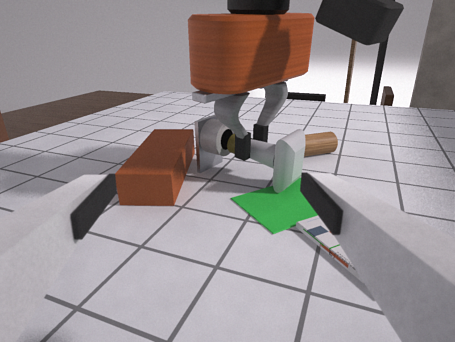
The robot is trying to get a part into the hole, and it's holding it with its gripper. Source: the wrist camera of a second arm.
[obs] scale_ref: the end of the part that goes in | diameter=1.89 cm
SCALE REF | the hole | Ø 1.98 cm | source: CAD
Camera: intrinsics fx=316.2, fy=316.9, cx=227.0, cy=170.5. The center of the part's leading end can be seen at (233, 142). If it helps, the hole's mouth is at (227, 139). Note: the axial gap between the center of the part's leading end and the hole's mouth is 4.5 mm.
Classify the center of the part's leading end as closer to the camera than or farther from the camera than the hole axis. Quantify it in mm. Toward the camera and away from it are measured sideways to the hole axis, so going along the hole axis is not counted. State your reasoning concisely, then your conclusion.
Tip at (233, 142), hole at (227, 139)
Gap along the axis ≈ 4.5 mm
Pushed straight in, it lands at (229, 142)
Its miss has a component of 2.8 px farther from the camera
Scale that way ≈ 0.6 px/mm
Offset = 2.8 / 0.6 = 4.7 mm
Answer: Farther, 4.7 mm
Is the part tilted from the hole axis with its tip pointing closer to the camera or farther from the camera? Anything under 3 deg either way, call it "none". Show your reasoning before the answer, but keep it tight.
If it were straight, the part would be seen about 56° from end-on
It's seen about 56° from end-on
Its rear end leans 56 - 56 = 0°
Answer: none
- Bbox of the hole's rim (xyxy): [220, 128, 233, 149]
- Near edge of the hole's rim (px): (221, 138)
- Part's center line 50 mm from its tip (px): (279, 157)
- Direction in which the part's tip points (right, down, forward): [-0.78, -0.30, 0.55]
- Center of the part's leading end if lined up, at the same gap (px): (231, 140)
